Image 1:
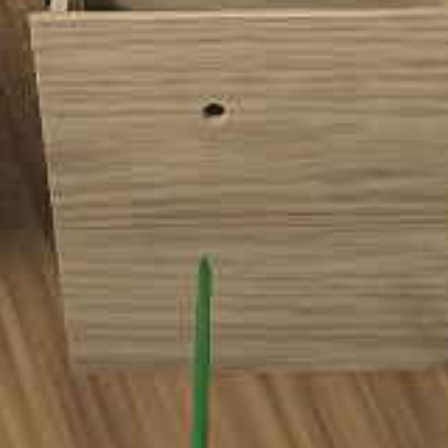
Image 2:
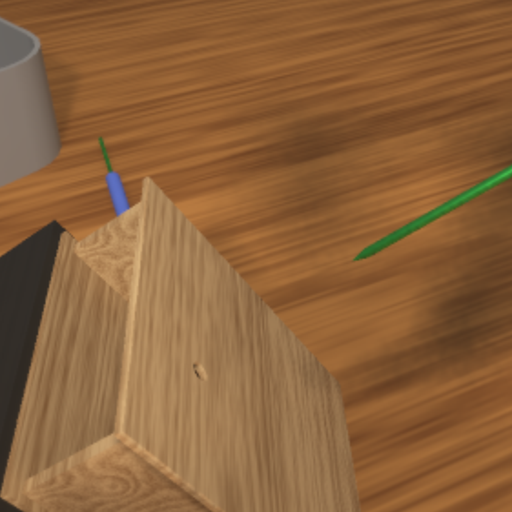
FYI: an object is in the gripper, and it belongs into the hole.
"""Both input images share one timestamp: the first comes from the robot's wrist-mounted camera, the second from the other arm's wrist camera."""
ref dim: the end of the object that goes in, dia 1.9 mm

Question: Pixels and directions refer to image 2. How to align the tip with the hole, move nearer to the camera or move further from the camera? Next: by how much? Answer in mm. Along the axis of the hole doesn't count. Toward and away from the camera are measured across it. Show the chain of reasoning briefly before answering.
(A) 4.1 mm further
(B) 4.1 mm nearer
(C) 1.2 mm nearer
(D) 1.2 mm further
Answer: Image 2: tip at (352, 260), hole at (200, 371)
Image 1: tip at (204, 254), hole at (214, 113)
Let g be the gap along the axis, d the offset away from image 2's camera, and s the offset downward in image 2
s ≈ -4.6 mm
In image 2 it looks 34.7 mm out along the axis: 0.9 g + 0.43 d + 0.01 s = 34.7
In image 1 it looks -0.8 mm across the axis (right is positive): 0.83 d - 0.56 s = -0.8
Solving: g = 40.6 mm, d = -4.1 mm
Final answer: A
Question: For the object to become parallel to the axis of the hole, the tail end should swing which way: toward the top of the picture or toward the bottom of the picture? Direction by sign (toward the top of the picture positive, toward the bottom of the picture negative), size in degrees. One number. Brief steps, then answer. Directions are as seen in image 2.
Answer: Tip at (352, 260)
20 mm back along its center line: (449, 206)
If it were straight, that would be at (449, 206)
The difference has a component of 0.4 px toward the top of the picture
At about 5.62 px/mm, that's 0.4 / 5.62 = 0.1 mm
Its tail end leans asin(0.1 / 20) = 0° that way
Final answer: 0
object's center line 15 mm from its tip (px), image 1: (202, 337)
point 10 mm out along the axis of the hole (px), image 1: (213, 150)
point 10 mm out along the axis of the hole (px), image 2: (239, 350)
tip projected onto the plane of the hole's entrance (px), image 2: (181, 356)
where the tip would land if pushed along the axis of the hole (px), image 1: (210, 86)
